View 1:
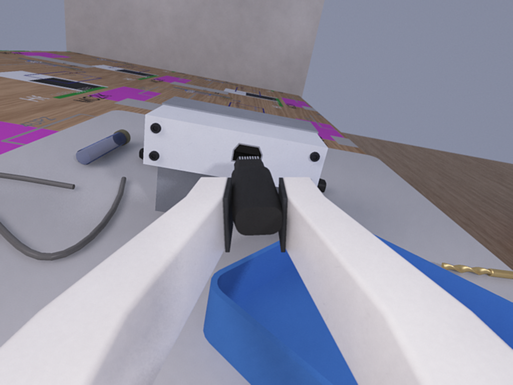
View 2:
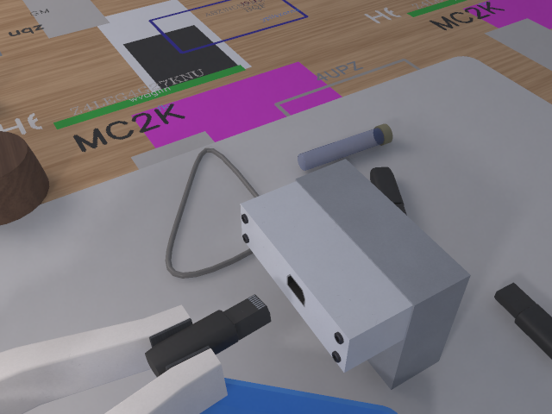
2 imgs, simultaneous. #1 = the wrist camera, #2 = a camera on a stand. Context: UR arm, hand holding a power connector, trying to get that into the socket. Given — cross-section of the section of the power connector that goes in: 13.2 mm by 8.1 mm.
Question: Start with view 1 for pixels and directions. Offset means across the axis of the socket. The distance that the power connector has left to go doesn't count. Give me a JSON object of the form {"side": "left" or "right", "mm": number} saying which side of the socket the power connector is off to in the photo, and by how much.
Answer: {"side": "right", "mm": 0.9}

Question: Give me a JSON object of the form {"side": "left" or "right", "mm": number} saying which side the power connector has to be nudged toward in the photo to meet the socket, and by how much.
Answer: {"side": "left", "mm": 0.9}

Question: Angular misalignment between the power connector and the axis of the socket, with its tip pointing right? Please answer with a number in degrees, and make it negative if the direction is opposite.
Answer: -5

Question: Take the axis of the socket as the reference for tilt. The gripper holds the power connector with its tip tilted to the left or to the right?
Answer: The tip is tilted to the left.

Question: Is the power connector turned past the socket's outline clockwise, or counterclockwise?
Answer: counterclockwise
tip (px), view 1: (248, 164)
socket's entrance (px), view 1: (247, 154)
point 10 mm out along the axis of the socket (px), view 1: (247, 160)
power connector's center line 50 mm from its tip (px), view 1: (258, 217)
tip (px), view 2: (262, 306)
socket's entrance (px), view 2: (295, 288)
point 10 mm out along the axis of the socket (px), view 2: (276, 298)
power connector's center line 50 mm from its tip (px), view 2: (158, 365)
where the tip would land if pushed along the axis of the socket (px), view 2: (297, 289)
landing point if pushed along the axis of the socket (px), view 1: (249, 153)

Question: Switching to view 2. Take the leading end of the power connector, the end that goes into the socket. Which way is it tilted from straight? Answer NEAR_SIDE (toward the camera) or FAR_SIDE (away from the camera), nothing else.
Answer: FAR_SIDE

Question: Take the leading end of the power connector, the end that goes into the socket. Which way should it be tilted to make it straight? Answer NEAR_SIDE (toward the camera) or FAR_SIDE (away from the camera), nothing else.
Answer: NEAR_SIDE
